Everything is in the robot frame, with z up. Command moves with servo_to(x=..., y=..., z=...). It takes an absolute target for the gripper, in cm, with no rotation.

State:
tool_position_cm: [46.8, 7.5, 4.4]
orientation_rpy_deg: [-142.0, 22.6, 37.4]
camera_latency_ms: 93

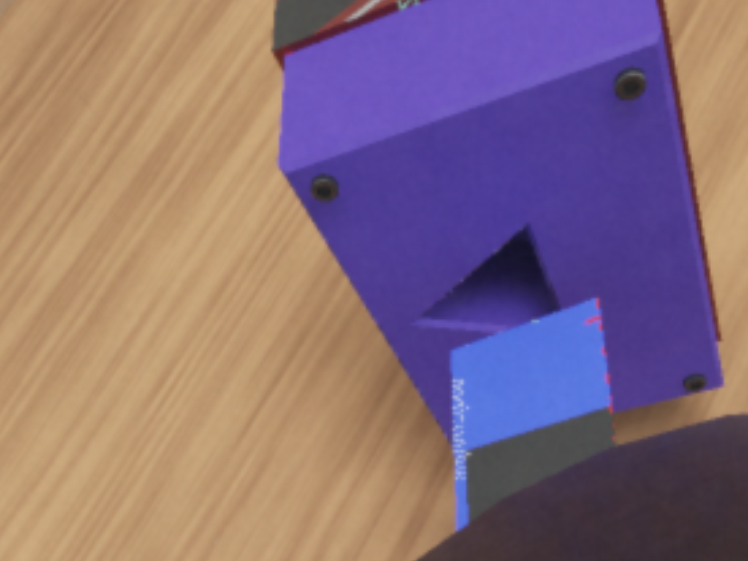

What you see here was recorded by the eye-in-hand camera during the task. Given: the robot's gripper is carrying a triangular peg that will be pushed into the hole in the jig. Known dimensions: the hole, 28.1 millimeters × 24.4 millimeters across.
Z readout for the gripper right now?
4.4

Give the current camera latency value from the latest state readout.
93 ms
